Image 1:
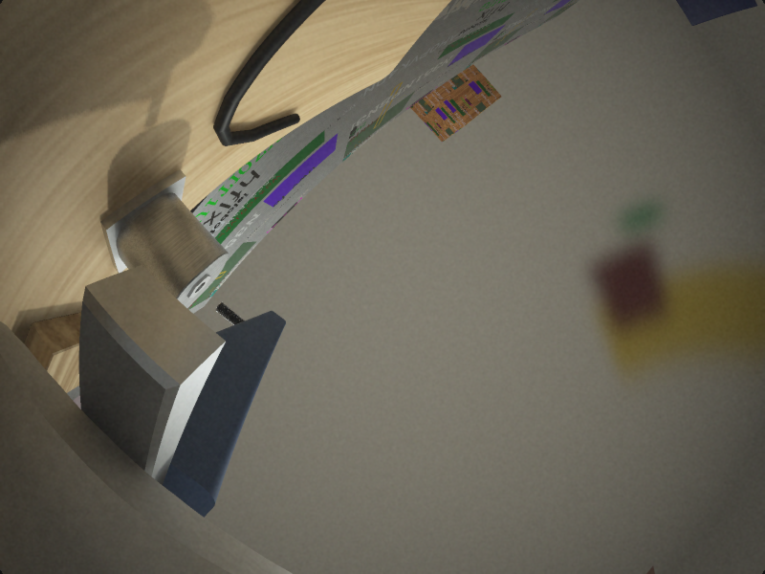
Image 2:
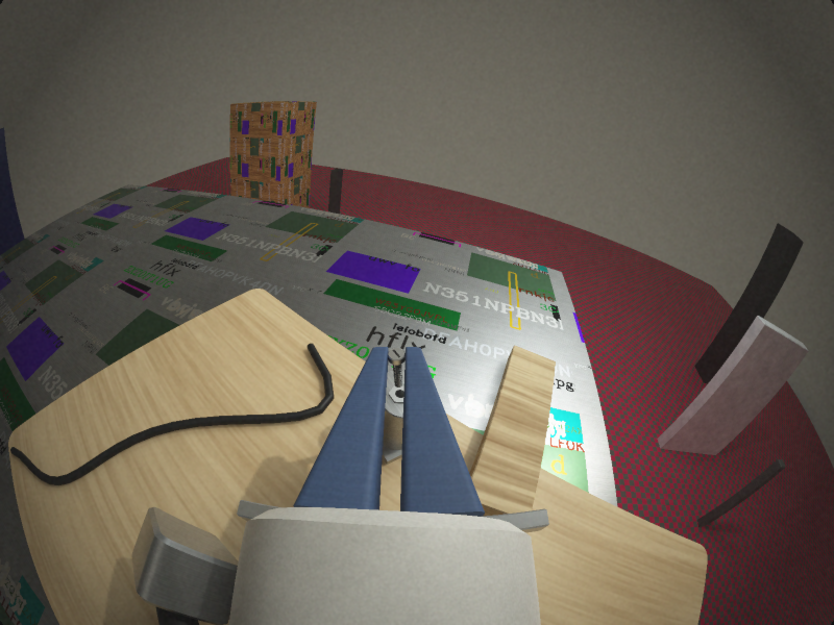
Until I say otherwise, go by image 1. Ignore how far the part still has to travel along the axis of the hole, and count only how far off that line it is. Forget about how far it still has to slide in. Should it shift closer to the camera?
No
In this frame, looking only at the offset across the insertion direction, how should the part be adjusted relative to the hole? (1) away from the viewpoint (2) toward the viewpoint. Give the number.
1
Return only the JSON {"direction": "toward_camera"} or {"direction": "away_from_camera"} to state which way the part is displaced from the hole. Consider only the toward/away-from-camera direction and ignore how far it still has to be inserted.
{"direction": "toward_camera"}
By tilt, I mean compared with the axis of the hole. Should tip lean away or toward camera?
toward
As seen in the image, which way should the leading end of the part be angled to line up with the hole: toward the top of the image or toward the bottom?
top
